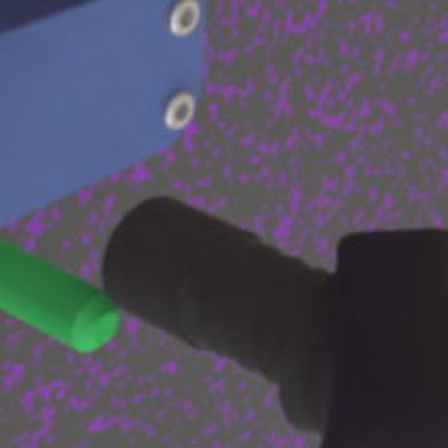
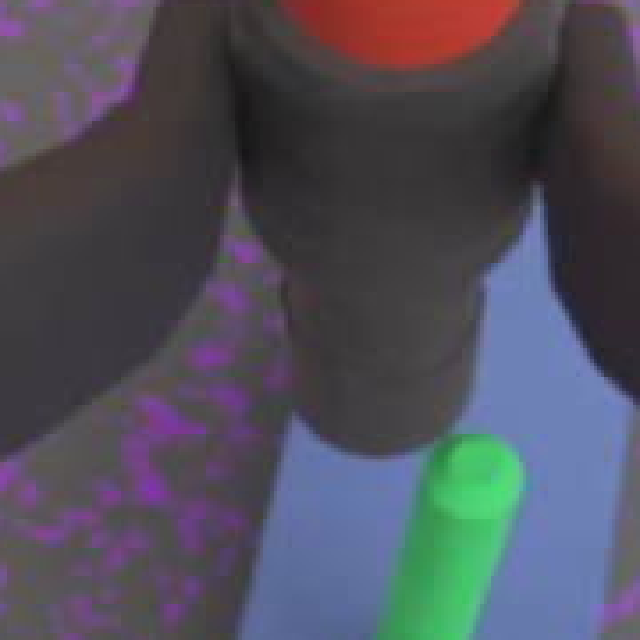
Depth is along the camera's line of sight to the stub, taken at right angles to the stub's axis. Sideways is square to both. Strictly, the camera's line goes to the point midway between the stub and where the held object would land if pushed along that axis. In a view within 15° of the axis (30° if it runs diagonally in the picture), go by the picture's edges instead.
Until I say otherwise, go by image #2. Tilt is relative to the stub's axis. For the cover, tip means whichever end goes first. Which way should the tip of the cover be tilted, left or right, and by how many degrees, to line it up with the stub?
Left, 4 degrees
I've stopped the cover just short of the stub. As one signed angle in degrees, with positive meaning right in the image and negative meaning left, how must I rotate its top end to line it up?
4°
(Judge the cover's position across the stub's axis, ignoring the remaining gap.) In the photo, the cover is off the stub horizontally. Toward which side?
The left side
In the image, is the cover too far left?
Yes
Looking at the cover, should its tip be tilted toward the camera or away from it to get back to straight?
toward
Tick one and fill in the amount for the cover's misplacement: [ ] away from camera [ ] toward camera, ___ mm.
Away from camera, 3.7 mm
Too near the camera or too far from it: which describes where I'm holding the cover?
Too far from it.
